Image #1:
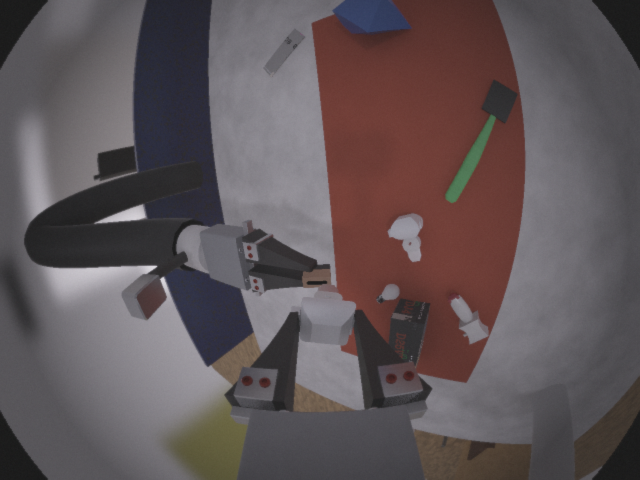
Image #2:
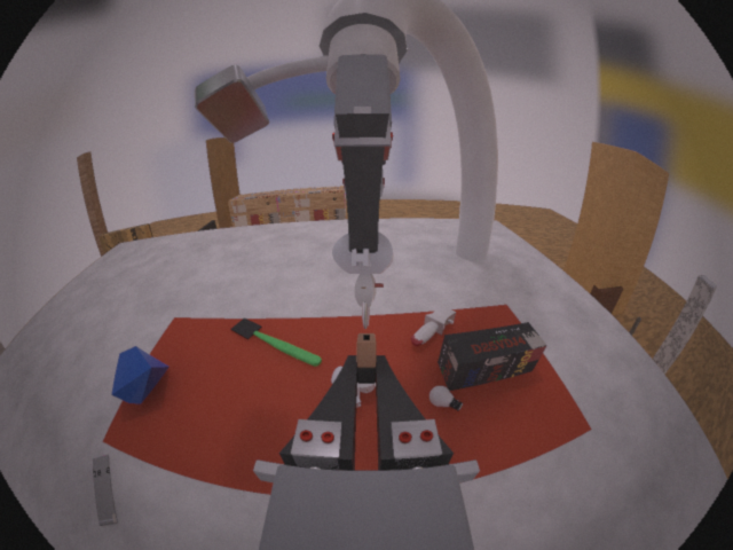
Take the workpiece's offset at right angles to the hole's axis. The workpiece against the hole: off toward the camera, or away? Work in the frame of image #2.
away
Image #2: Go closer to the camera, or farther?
Closer.
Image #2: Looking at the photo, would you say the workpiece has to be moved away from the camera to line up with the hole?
No
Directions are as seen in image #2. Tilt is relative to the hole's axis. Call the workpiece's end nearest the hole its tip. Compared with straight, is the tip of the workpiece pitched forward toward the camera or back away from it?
The tip is pitched back away from the camera.
